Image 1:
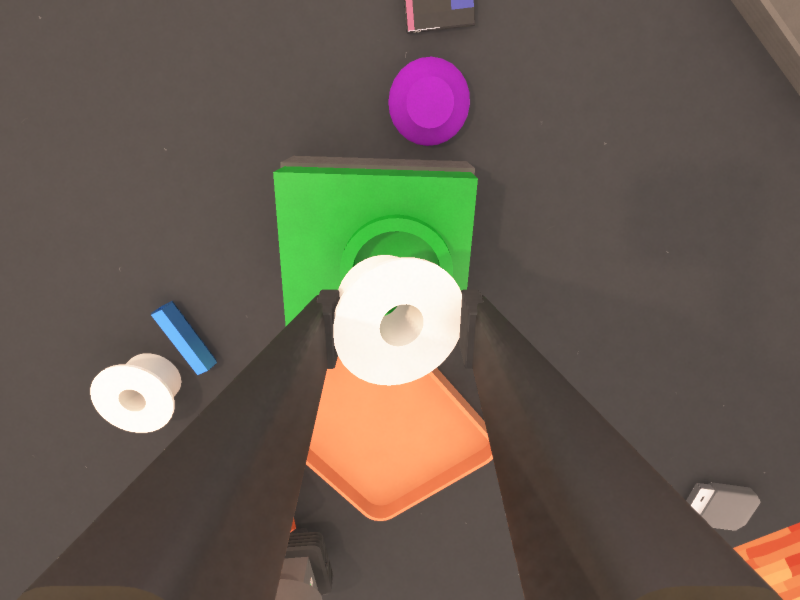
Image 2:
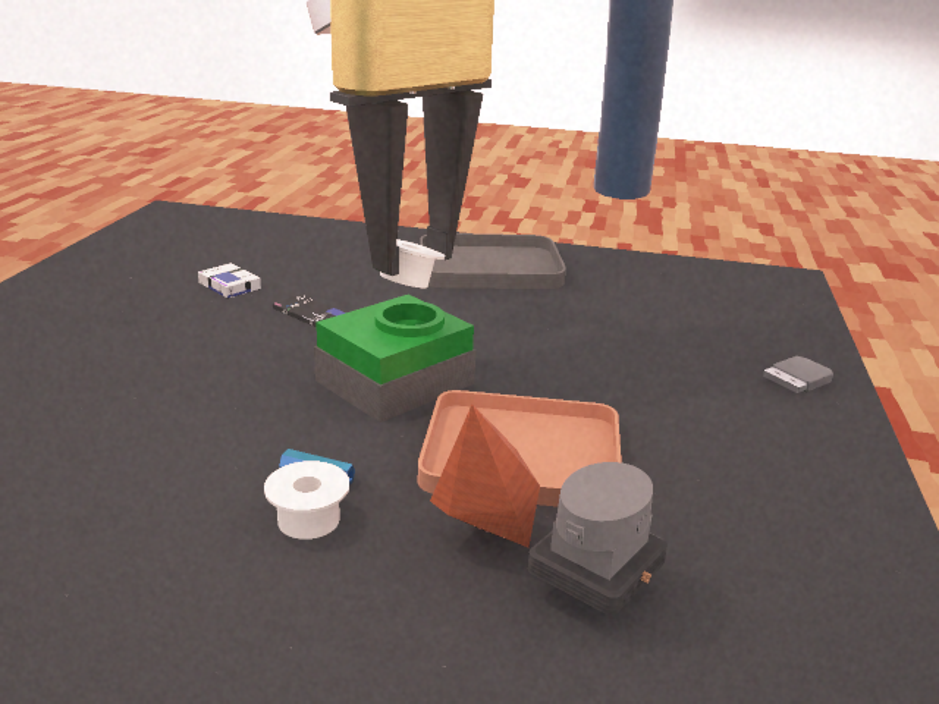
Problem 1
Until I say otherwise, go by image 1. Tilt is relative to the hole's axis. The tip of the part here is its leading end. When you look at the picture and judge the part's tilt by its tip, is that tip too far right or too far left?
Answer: The tip is too far left.

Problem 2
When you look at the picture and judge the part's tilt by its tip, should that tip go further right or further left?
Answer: The tip should go further right.

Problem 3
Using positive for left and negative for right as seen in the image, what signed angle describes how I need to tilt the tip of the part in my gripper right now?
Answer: -19°

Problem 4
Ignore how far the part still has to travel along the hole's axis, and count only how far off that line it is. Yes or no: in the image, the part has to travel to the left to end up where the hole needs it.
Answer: No
